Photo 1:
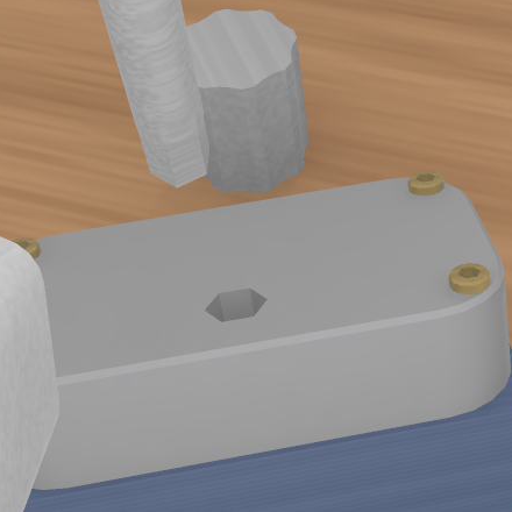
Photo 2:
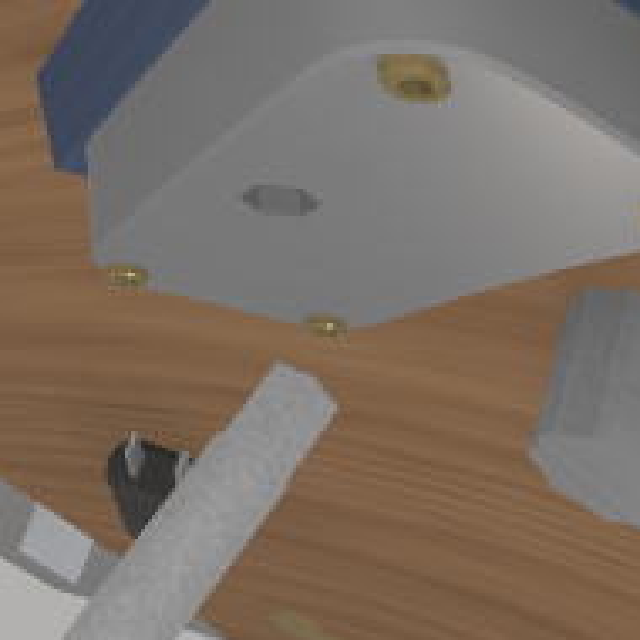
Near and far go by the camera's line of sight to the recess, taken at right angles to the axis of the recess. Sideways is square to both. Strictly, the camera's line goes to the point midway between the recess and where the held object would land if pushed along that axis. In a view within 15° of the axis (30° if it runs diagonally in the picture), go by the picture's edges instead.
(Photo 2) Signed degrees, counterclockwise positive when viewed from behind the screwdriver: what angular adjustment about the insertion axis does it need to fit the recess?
-18
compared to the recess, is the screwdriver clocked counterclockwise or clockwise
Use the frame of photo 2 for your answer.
counterclockwise
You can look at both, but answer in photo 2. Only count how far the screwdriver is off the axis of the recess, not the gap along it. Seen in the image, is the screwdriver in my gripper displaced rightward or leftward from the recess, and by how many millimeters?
Rightward, 2 mm
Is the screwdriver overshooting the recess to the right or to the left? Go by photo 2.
right
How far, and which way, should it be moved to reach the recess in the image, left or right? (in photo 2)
2 mm left
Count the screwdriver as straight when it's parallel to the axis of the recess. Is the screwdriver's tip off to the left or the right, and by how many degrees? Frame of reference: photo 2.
The right, 29°
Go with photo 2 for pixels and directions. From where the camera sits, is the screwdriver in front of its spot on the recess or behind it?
in front
